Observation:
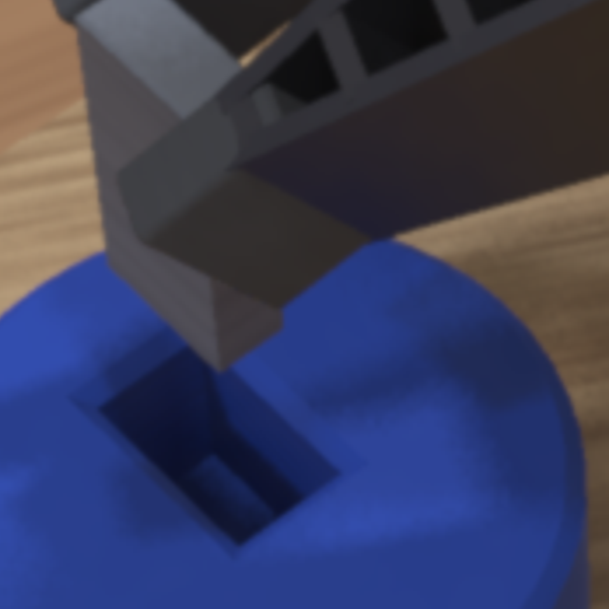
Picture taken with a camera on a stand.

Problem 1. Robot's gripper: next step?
It's lined up and straight, so guide it straight in.
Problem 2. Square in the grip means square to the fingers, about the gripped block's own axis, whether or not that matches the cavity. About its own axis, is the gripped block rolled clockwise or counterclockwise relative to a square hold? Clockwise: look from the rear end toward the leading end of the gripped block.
Counterclockwise
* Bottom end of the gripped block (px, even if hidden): (195, 300)
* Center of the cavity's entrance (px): (217, 429)
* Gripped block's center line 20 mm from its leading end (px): (181, 172)
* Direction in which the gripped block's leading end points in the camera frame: [-0.01, 0.59, 0.81]
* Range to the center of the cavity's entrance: 53.8 cm
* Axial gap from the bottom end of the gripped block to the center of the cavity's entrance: 22 mm
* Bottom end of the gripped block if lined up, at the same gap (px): (200, 296)
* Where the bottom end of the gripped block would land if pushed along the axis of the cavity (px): (212, 433)
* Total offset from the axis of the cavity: 1 mm
